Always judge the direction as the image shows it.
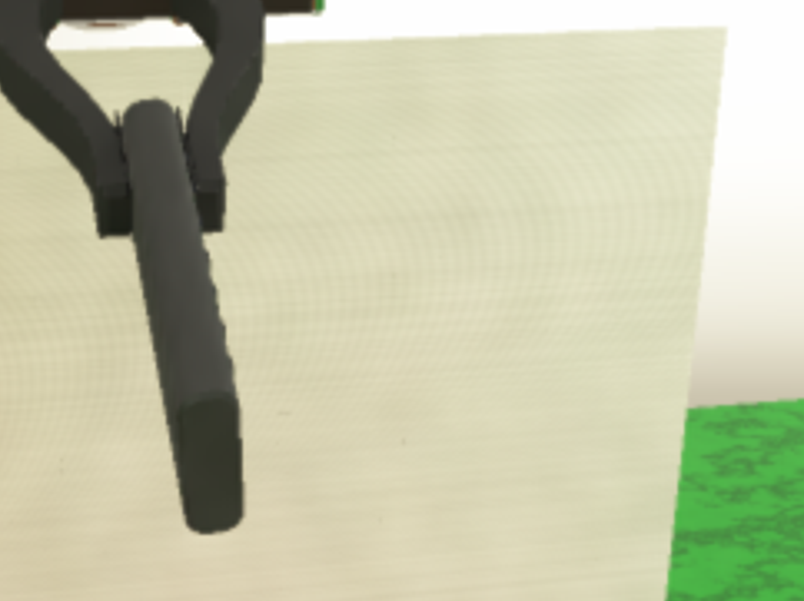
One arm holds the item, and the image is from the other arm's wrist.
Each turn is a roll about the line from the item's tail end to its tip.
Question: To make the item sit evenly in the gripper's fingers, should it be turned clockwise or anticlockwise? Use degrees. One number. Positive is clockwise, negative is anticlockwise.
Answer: 5
